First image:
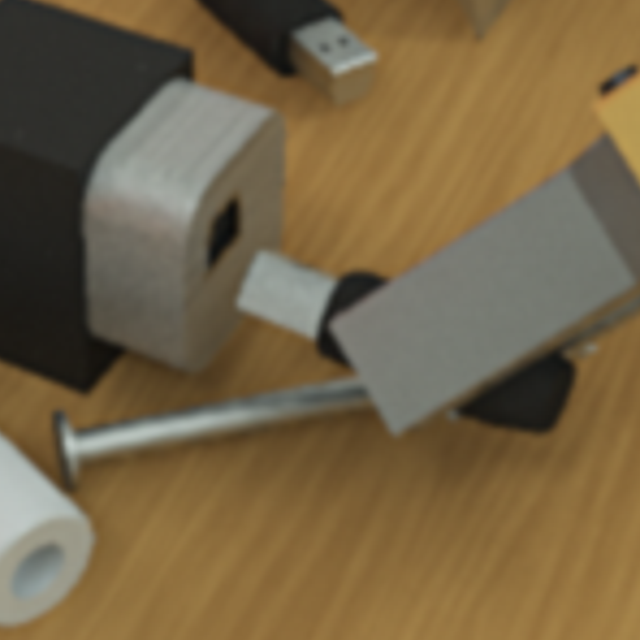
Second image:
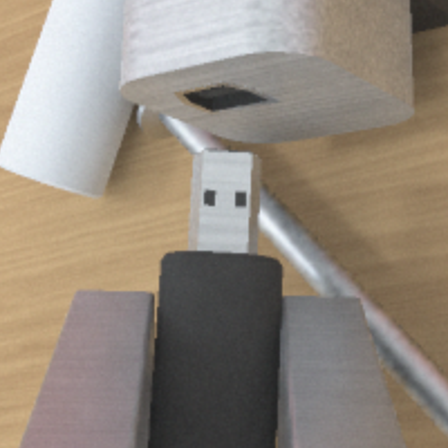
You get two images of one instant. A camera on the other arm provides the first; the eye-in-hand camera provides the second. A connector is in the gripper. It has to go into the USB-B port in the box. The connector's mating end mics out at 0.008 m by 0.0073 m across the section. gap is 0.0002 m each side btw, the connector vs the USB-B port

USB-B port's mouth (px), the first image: (223, 231)
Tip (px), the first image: (257, 278)
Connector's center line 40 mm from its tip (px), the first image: (548, 395)
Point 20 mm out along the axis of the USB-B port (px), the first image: (366, 282)
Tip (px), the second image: (227, 156)
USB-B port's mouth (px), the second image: (222, 97)
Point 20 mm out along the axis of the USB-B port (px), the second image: (217, 271)
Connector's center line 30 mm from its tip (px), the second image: (213, 423)
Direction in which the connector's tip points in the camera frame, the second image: [0.06, -0.95, 0.31]
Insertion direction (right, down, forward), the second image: [0.03, -0.94, 0.33]
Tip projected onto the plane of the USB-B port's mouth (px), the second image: (228, 108)
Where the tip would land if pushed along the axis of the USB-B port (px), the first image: (215, 263)
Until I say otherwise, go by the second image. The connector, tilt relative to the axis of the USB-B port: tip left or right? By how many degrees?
Right, 2°
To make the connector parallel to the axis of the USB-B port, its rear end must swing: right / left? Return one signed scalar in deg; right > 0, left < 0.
2
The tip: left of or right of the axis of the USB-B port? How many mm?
Right, 0.8 mm
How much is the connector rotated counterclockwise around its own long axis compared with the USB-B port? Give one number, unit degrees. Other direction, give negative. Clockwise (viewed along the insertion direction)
-37
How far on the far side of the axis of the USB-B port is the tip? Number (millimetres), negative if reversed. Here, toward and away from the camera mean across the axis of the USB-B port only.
4.3
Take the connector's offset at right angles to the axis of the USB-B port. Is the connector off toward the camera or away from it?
away
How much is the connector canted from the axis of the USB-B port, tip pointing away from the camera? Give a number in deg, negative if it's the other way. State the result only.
-1
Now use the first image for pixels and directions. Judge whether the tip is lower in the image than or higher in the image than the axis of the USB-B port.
Lower
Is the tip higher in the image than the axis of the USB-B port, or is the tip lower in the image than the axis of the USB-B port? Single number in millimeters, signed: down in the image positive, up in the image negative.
4.2
